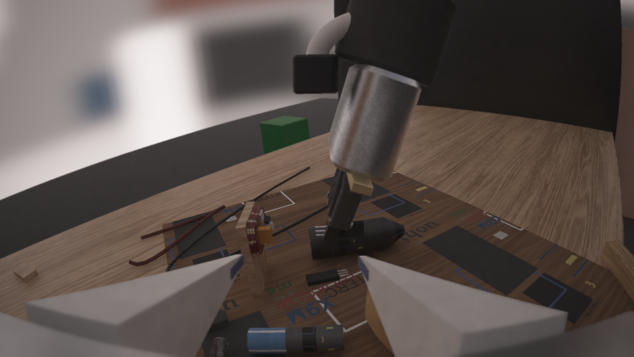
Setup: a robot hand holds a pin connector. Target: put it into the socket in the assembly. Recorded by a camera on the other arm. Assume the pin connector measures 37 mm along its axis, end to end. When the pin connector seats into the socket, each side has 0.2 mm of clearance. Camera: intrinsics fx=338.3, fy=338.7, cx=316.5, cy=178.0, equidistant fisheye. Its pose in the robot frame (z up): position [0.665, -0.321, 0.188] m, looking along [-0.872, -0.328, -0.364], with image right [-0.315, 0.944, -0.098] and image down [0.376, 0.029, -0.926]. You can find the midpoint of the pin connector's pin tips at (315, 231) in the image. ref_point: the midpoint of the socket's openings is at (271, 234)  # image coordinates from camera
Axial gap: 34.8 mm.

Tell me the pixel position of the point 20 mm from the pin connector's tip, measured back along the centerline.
(341, 230)
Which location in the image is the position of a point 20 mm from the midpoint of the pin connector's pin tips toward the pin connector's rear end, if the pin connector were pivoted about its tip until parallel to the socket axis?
(341, 228)
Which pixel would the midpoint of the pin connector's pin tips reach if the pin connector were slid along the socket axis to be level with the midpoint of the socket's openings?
(270, 234)
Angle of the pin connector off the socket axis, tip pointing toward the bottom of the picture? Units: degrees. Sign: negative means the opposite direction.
-2
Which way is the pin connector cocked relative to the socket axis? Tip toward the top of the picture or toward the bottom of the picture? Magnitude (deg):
2° up
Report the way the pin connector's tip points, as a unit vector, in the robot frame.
[0.27, -0.96, 0.02]
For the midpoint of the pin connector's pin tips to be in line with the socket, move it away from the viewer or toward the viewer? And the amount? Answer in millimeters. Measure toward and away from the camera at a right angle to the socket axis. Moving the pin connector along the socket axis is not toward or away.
Hard to tell from this view: probably between 9.0 mm toward and 9.0 mm away. I'd look again from closer, or from another side.
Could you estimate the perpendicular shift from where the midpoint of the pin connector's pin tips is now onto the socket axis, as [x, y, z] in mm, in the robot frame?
[-3.3, -1.1, -2.1]
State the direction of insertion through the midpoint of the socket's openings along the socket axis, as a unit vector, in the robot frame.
[0.31, -0.95, 0.00]
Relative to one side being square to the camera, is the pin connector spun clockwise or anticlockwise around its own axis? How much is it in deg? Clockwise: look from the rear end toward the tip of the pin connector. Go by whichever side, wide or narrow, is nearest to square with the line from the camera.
Unclear from this view: somewhere between 15° anticlockwise and 58° anticlockwise. A closer look or another angle would help.
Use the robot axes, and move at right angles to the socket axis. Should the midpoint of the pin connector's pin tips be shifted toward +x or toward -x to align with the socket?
-x
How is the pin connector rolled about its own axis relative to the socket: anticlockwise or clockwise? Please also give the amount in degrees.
Can't tell exactly from this view: somewhere between 18° clockwise and 25° anticlockwise. A closer look or another angle would help.
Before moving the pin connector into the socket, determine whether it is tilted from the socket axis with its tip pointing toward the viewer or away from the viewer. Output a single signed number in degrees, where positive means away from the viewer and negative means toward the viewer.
2
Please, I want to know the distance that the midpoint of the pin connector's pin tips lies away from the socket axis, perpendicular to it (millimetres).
4.0
